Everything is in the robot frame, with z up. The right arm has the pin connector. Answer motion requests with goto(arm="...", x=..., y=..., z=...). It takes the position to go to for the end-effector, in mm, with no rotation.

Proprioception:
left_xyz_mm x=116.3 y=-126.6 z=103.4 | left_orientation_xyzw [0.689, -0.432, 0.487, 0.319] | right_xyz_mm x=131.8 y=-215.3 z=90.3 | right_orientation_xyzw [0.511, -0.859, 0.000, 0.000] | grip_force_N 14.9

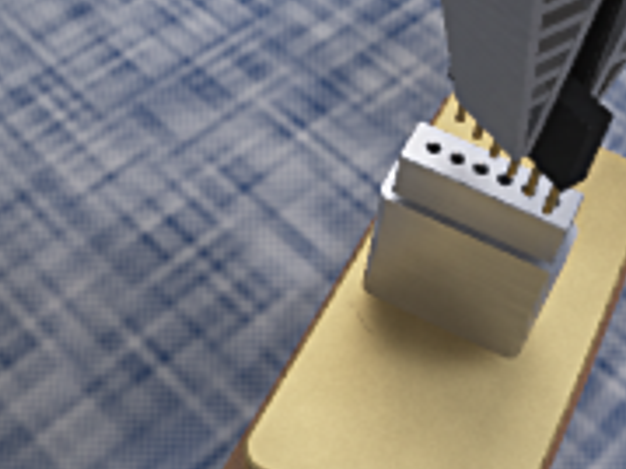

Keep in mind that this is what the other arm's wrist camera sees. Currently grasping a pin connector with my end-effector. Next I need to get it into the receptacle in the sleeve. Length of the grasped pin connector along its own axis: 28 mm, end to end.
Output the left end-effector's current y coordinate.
-126.6

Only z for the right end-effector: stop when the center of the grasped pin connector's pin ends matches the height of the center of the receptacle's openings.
goto(arm="right", x=131.8, y=-215.3, z=83.2)
